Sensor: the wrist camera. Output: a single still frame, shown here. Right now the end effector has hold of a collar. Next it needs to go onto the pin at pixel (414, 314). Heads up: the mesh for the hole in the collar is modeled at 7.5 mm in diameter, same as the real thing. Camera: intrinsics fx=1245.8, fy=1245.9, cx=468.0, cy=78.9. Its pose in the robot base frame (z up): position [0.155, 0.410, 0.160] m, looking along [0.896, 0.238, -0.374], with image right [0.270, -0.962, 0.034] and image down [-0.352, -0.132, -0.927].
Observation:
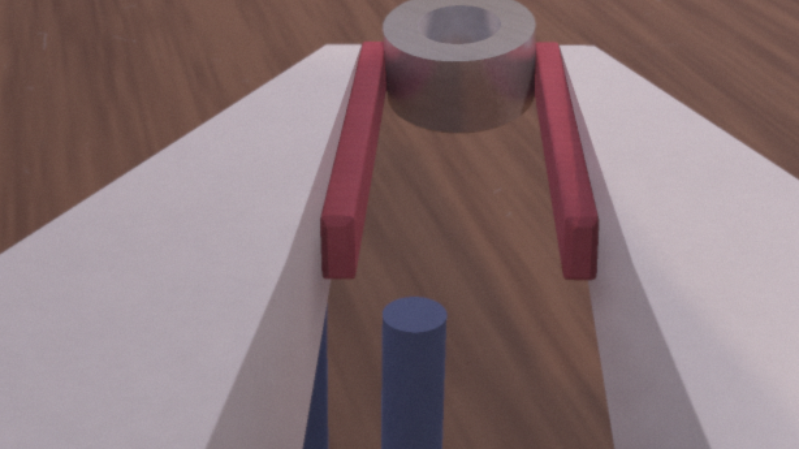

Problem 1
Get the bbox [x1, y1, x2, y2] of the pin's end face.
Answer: [382, 296, 446, 332]
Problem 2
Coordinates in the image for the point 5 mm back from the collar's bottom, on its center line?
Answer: (459, 48)
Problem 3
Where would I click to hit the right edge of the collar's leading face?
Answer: (534, 93)
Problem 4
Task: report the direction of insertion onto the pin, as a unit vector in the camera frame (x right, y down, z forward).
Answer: [-0.03, 0.93, 0.37]
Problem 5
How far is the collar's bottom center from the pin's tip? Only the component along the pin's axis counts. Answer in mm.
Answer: 28.7 mm
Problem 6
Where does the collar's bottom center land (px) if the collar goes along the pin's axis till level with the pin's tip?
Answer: (452, 357)
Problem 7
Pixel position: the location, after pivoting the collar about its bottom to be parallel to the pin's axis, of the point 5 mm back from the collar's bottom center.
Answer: (462, 44)
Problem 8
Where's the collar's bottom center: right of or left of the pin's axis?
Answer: right
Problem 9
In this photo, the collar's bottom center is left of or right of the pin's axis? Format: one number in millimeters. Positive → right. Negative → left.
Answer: 4.0
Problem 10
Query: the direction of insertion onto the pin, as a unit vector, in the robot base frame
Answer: [0.00, 0.00, -1.00]
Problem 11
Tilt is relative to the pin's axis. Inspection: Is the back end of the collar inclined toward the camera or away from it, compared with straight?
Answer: The back end is inclined 8° toward the camera.
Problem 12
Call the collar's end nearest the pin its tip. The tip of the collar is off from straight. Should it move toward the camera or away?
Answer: toward
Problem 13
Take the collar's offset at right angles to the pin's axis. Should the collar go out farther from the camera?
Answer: Yes
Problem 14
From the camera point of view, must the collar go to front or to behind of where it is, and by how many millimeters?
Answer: To behind, 7.7 mm
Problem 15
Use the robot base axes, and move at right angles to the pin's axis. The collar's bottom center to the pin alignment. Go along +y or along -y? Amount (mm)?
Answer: +y, 6.0 mm
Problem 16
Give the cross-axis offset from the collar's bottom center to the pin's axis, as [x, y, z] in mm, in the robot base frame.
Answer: [6.3, 6.0, 0.0]
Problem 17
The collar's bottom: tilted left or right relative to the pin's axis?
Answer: right
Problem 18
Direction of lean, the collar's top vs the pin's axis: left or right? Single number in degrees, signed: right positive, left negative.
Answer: -3
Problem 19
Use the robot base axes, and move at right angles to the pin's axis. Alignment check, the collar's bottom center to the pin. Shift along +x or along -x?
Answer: +x
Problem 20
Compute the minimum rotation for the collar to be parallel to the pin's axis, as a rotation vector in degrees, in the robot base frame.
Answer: [1, 9, 0]
